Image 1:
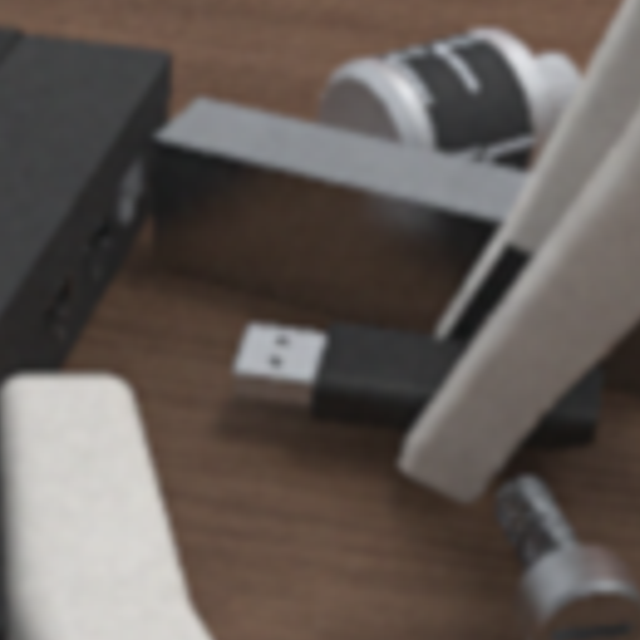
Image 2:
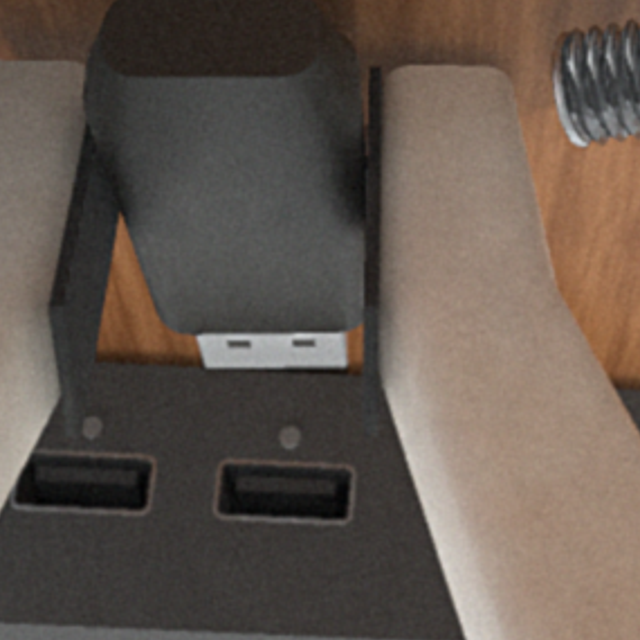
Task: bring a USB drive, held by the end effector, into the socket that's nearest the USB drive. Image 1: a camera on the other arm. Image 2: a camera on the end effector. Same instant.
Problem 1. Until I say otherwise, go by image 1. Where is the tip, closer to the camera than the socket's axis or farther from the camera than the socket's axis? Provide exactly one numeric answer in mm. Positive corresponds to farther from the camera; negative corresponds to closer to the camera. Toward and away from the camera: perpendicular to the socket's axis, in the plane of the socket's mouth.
2
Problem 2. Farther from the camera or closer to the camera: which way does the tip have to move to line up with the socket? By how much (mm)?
closer, 2 mm
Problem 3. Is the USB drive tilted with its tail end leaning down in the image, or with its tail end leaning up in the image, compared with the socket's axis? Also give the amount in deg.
up, 1°
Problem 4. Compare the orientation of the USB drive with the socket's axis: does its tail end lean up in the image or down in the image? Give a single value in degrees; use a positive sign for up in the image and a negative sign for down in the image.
1
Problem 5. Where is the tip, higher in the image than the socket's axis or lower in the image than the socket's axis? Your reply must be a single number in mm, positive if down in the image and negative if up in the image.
4
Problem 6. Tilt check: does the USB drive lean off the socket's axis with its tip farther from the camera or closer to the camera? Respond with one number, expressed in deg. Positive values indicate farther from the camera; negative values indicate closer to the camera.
-1
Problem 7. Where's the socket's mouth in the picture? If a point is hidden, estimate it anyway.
[59, 304]
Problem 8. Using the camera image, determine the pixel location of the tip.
[240, 358]
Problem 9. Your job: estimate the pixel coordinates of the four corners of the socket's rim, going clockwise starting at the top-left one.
[71, 269], [71, 298], [46, 340], [45, 310]
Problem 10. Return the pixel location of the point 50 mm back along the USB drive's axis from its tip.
[581, 405]
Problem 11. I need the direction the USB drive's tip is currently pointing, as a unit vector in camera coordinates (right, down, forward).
[-0.97, -0.14, 0.22]
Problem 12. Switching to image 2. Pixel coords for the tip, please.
[278, 342]
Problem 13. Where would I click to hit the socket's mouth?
[285, 491]
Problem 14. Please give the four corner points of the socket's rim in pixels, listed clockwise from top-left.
[222, 462], [352, 468], [348, 521], [216, 515]
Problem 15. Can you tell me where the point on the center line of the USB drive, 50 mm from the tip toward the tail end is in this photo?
[216, 52]
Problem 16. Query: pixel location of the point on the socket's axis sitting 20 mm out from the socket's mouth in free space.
[275, 424]
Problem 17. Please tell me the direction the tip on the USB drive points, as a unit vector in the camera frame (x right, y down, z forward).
[-0.06, 0.48, 0.87]
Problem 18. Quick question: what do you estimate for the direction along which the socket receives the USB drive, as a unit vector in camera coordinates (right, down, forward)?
[-0.09, 0.49, 0.87]
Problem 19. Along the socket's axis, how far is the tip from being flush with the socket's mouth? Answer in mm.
29 mm
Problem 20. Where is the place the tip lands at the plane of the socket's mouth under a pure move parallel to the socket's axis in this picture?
[291, 448]
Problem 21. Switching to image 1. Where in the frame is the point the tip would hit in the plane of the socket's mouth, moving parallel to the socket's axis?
[59, 329]
